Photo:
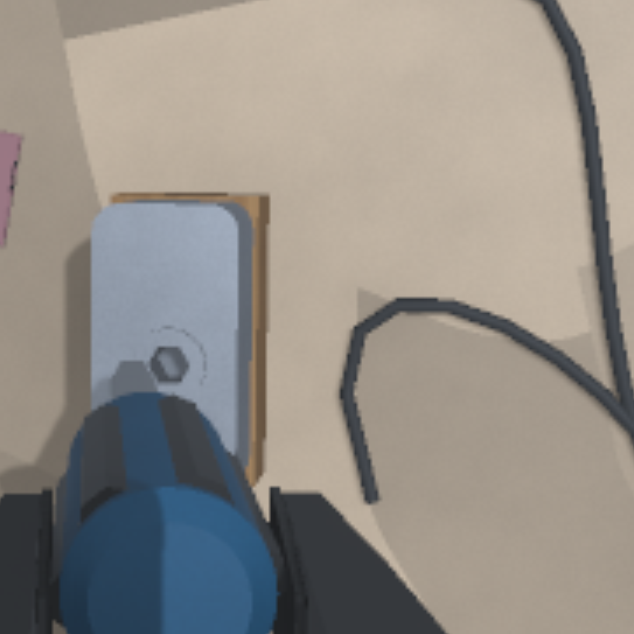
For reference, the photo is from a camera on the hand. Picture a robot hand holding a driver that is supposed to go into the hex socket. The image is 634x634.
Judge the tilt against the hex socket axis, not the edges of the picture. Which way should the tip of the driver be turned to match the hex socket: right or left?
Right

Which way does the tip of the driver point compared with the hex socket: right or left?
Left

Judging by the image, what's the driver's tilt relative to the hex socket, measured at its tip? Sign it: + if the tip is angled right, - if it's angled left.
-14°

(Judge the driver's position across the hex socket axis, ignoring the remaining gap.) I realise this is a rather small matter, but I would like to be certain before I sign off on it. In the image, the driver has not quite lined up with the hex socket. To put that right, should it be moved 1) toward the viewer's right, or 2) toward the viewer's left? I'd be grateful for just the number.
1

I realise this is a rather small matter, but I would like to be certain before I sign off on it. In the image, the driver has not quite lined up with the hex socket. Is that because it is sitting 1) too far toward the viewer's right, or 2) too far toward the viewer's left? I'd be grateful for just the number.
2

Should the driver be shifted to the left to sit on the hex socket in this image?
No
